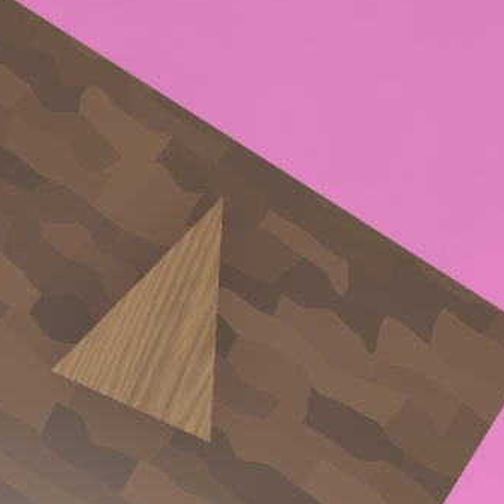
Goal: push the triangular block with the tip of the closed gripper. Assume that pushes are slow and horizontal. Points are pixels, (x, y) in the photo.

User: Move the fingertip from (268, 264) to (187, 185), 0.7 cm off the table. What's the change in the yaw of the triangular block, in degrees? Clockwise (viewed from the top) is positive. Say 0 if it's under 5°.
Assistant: -20
